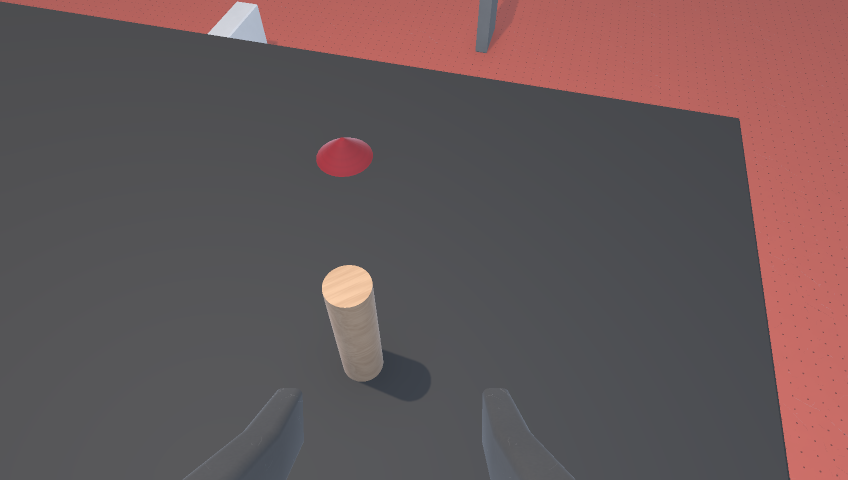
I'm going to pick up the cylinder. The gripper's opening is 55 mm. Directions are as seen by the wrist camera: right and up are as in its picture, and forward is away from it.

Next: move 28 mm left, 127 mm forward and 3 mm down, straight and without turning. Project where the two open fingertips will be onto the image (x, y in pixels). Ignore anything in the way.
(303, 345) and (404, 345)

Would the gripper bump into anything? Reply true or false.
false
